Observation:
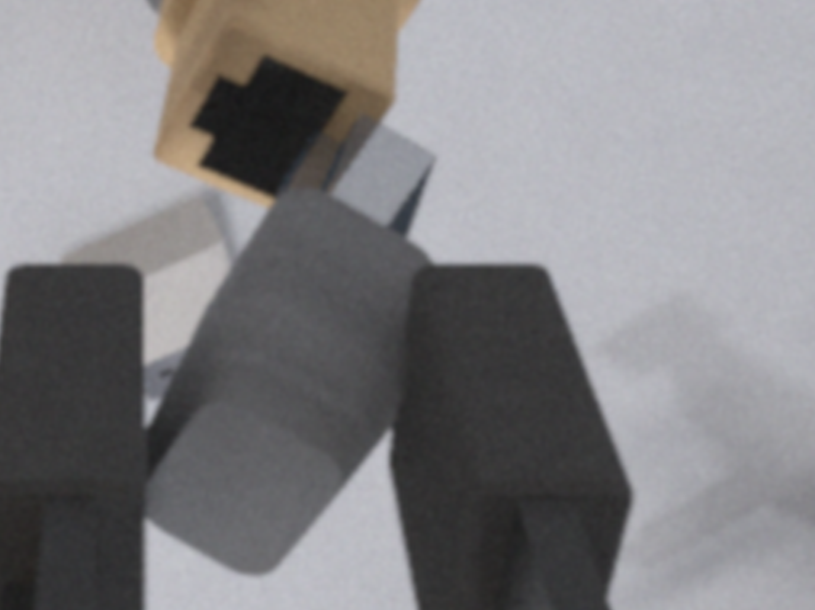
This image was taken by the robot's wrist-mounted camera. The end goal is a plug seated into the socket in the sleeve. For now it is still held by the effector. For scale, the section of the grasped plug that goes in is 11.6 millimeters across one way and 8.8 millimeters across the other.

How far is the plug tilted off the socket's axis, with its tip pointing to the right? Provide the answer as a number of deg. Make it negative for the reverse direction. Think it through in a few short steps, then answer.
Tip at [362, 186]
30 mm back along its center line: [263, 429]
If it were straight, that would be at [345, 478]
The difference has a component of 86.7 px to the left
At about 15.6 px/mm, that's 86.7 / 15.6 = 5.6 mm
Its rear end leans asin(5.6 / 30) = 11° that way, so its tip points to the right
=> 11

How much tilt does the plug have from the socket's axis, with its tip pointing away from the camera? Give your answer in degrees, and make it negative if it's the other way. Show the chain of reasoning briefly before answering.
Tip at [362, 186]
30 mm back along its center line: [263, 429]
If it were straight, that would be at [345, 478]
The difference has a component of 33.0 px nearer to the camera
At about 10.19 px/mm, that's 33.0 / 10.19 = 3.2 mm
Its rear end leans asin(3.2 / 30) = 6° that way, so its tip points further from the camera
=> 6

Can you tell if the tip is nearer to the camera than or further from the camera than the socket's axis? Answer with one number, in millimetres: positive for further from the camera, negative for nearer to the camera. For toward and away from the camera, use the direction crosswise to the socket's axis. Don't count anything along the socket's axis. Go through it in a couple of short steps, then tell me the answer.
Tip at [362, 186], socket at [270, 130]
Gap along the axis ≈ 2.6 mm
Pushed straight in, it lands at [364, 165]
Its miss has a component of 28.1 px further from the camera
Scale that way ≈ 10.1 px/mm
Offset = 28.1 / 10.1 = 2.8 mm
=> 2.8

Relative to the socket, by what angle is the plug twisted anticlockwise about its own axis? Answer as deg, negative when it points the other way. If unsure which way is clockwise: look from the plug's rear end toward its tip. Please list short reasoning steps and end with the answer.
Across its tip, its midline runs from [314, 157] to [411, 214]
Matched to the socket, that would run from [314, 157] to [410, 214]
So it's rolled about 1° anticlockwise
=> 1
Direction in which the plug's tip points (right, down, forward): [0.32, -0.60, 0.73]
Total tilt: 12°
